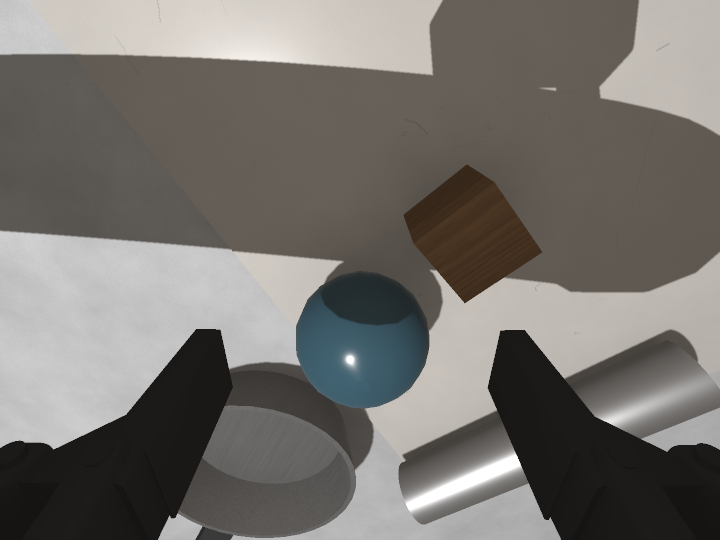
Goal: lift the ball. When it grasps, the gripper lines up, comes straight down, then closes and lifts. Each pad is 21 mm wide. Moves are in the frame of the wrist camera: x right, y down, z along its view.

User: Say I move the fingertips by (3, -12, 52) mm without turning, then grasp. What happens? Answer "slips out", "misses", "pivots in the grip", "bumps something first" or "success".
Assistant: slips out
